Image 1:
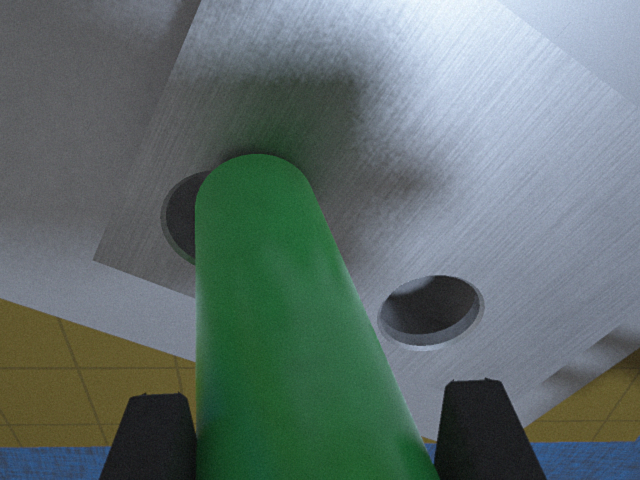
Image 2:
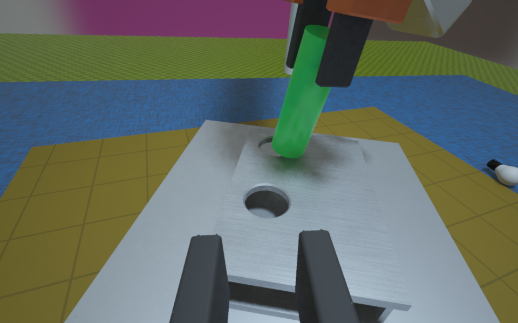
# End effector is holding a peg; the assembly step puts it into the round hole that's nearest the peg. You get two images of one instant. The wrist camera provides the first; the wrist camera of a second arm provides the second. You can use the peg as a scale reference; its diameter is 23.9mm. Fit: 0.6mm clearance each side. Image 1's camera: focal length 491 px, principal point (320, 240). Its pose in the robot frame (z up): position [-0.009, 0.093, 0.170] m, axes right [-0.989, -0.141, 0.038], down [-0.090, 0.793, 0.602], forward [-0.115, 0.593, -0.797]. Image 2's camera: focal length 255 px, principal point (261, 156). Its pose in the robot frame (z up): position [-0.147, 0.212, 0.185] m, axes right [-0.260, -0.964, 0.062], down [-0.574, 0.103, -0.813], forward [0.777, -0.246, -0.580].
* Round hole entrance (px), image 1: (225, 225)
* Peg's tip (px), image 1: (256, 209)
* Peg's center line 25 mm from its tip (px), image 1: (272, 284)
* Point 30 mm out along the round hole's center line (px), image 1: (204, 332)
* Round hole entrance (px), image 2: (276, 145)
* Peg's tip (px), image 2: (288, 146)
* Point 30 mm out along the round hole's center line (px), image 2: (280, 107)
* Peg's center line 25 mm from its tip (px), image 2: (298, 118)
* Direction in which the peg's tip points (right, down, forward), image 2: [-0.19, 0.72, 0.67]
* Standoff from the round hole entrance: 2 mm
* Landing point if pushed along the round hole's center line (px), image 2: (287, 149)
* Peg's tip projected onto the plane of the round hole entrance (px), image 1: (256, 203)

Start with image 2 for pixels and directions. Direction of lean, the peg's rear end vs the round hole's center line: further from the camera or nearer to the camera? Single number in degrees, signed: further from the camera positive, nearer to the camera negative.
-7

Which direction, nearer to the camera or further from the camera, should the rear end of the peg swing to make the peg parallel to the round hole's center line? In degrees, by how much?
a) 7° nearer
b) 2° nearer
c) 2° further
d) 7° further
d

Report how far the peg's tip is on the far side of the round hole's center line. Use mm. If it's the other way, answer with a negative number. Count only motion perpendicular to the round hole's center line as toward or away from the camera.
-3

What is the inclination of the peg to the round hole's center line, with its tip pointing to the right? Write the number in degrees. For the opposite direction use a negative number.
-9

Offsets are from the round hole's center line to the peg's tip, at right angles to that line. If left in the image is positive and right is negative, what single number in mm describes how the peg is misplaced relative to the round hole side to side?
-8 mm

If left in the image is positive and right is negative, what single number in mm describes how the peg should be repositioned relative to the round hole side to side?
+8 mm

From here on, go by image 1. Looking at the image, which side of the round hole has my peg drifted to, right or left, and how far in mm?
Right, 6 mm
